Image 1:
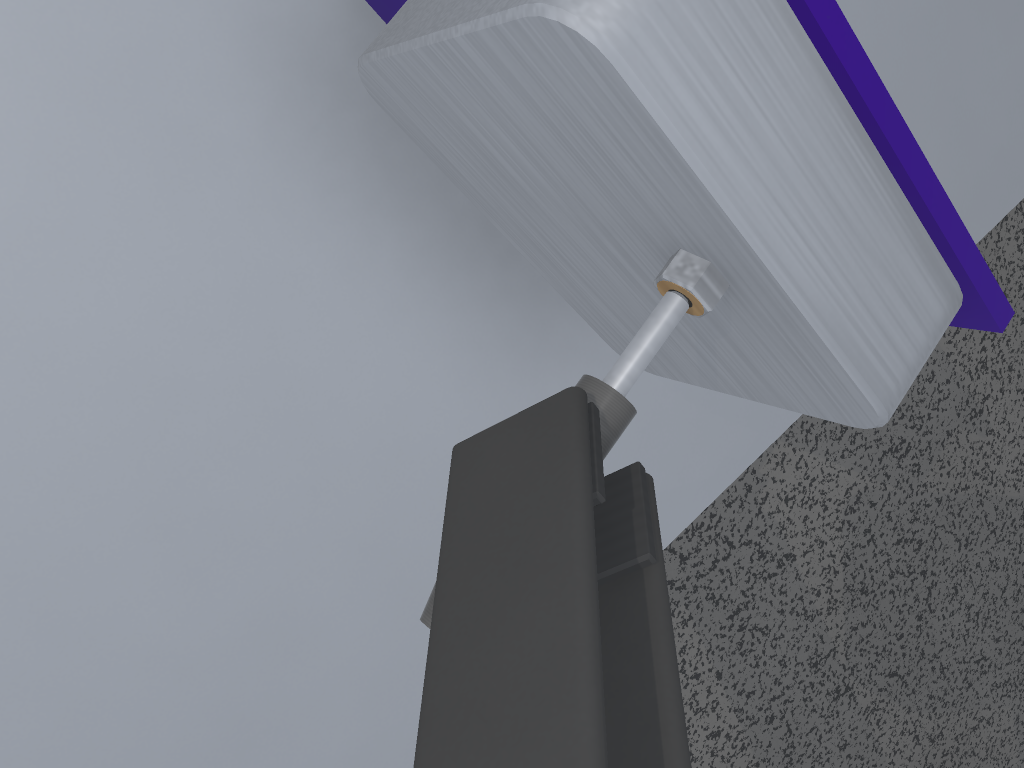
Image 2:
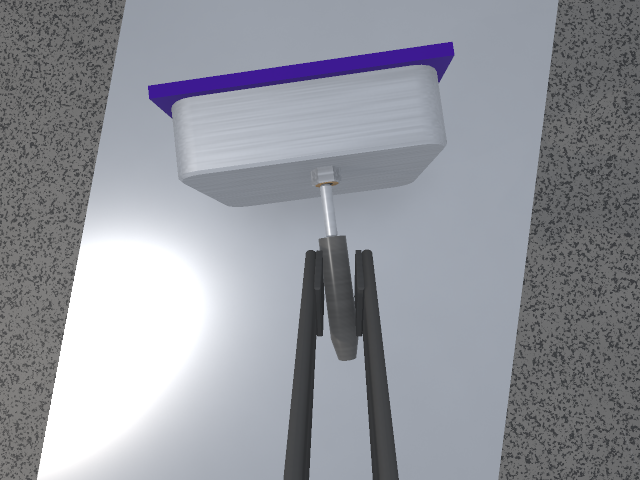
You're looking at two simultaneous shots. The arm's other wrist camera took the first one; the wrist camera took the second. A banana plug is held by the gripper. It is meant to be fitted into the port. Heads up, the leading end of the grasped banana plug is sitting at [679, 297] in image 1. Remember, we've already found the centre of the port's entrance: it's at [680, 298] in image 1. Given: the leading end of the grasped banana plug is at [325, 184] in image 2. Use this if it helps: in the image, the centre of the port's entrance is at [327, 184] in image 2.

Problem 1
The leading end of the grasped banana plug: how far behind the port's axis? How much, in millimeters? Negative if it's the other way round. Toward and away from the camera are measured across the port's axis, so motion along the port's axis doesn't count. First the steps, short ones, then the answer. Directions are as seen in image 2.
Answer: Image 2: tip at [325, 184], port at [327, 184]
Image 1: tip at [679, 297], port at [680, 298]
Let g be the gap along the axis, d the offset away from image 2's camera, and s the offset to the right in image 2
s ≈ -0.6 mm
In image 2 it looks 0.1 mm out along the axis: 0.98 g + 0.2 d = 0.1
In image 1 it looks -0.2 mm across the axis (right is positive): -0.61 d + 0.79 s = -0.2
Solving: g = 0.2 mm, d = -0.4 mm
=> -0.4
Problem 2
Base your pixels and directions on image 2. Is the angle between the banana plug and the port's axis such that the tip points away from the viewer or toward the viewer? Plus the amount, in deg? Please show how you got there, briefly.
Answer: Tip at [325, 184]
50 mm back along its center line: [344, 331]
If it were straight, that would be at [343, 332]
The difference has a component of 0.6 px away from the viewer
At about 0.53 px/mm, that's 0.6 / 0.53 = 1.1 mm
Its rear end leans asin(1.1 / 50) = 1° that way, so its tip points toward the viewer
=> Toward, 1°
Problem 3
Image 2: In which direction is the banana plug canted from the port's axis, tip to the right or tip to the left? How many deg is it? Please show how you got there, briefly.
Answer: Tip at [325, 184]
50 mm back along its center line: [344, 331]
If it were straight, that would be at [343, 332]
The difference has a component of 0.3 px to the right
At about 3.0 px/mm, that's 0.3 / 3.0 = 0.1 mm
Its rear end leans asin(0.1 / 50) = 0° that way
=> 0°
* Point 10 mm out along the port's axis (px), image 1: [642, 351]
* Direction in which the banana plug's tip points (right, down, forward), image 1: [0.59, -0.79, 0.17]
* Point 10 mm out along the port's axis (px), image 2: [330, 213]
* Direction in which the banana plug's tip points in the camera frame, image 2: [-0.12, -0.99, 0.04]
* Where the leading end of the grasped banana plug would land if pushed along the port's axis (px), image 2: [325, 184]
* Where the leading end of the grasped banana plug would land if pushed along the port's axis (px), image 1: [680, 296]
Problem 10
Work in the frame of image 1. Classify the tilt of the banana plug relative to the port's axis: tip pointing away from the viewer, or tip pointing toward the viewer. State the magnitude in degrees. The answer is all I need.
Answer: Toward, 1°
